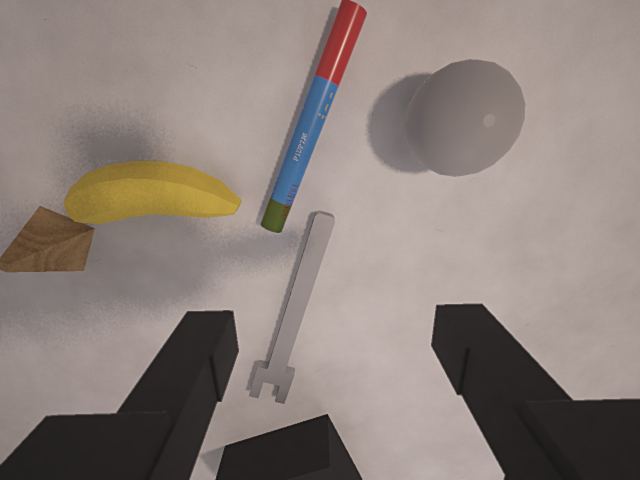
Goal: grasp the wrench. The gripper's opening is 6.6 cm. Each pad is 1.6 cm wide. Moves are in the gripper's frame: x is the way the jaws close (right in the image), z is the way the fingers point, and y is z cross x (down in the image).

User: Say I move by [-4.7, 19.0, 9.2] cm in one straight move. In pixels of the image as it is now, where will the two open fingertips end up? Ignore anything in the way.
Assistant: [233, 454] and [312, 451]

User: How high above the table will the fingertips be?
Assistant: 3.6 cm

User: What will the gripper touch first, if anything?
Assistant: The box
